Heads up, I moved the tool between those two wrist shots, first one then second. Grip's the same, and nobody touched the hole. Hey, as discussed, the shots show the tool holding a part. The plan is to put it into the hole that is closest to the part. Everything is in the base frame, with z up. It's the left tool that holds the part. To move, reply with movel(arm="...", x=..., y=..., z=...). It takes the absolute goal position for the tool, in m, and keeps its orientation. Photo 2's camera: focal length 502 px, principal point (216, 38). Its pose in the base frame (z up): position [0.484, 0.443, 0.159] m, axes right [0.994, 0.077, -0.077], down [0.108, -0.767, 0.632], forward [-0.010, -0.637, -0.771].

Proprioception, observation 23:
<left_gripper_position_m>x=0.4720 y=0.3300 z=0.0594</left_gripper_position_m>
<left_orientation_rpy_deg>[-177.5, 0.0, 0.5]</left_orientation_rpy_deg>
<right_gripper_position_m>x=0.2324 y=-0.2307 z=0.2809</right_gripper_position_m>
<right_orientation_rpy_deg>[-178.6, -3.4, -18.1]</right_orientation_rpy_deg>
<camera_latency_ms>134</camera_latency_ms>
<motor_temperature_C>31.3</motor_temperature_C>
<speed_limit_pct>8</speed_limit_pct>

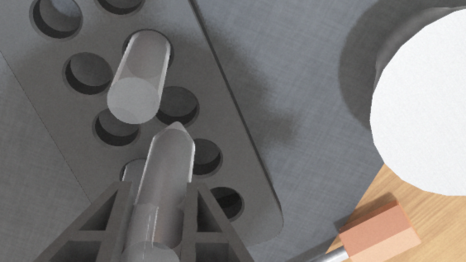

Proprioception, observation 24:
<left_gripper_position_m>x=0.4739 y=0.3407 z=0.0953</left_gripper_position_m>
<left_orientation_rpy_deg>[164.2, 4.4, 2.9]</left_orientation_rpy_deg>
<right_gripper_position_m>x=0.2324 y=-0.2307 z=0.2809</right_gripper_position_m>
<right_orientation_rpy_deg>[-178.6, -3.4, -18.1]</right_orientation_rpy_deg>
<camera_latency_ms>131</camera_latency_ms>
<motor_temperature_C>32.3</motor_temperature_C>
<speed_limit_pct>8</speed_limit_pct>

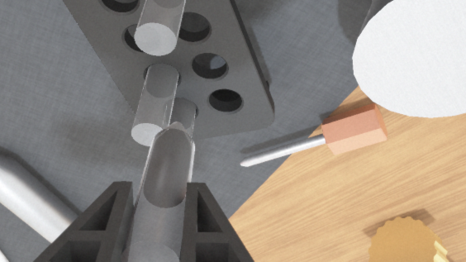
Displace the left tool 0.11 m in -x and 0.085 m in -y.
movel(arm="left", x=0.3639, y=0.2557, z=0.0953)
